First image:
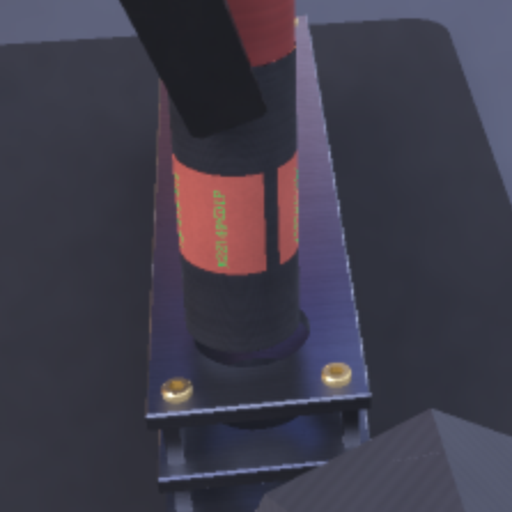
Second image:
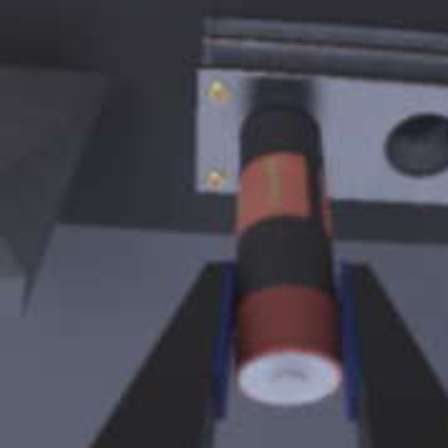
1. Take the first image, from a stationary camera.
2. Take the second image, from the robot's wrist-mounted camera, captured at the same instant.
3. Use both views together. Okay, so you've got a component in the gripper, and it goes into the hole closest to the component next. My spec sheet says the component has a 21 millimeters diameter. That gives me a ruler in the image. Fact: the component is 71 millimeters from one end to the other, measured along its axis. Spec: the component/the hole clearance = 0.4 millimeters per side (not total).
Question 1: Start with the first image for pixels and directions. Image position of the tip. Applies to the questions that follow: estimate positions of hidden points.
(243, 320)

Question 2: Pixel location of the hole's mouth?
(251, 330)

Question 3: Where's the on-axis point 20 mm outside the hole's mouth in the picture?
(241, 241)

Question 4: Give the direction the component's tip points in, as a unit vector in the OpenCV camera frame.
[-0.05, 0.81, 0.58]

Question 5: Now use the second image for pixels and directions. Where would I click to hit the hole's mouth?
(280, 138)

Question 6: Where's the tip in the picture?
(280, 139)

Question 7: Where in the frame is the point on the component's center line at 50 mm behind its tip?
(286, 297)

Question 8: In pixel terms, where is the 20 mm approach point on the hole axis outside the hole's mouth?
(280, 189)

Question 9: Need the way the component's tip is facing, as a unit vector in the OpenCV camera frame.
[-0.01, -0.67, 0.75]

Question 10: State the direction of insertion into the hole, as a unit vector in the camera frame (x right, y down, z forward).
[0.01, -0.62, 0.78]

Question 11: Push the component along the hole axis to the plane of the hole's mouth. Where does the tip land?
(280, 133)

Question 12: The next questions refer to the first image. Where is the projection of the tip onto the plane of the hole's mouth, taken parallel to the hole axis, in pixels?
(244, 331)

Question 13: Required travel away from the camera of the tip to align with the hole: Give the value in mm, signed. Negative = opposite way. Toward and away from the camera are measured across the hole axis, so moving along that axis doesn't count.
0.0

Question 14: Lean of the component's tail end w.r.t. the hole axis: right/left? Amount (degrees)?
right, 3°

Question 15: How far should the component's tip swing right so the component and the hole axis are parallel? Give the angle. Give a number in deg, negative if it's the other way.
3

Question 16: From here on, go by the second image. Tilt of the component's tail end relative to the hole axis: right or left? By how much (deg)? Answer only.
right, 1°

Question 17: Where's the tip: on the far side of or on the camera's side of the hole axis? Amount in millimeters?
camera's side, 1.4 mm

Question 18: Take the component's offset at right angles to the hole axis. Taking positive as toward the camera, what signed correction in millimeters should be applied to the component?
-1.4 mm
